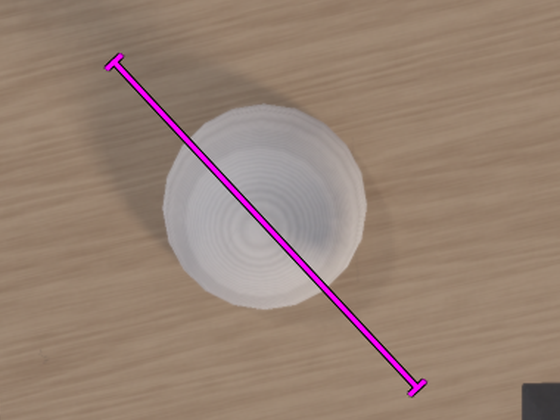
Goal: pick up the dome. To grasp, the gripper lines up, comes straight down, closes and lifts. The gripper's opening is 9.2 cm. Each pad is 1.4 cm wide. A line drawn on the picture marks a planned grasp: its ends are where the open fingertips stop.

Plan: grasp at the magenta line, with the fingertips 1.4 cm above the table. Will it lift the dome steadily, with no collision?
No.
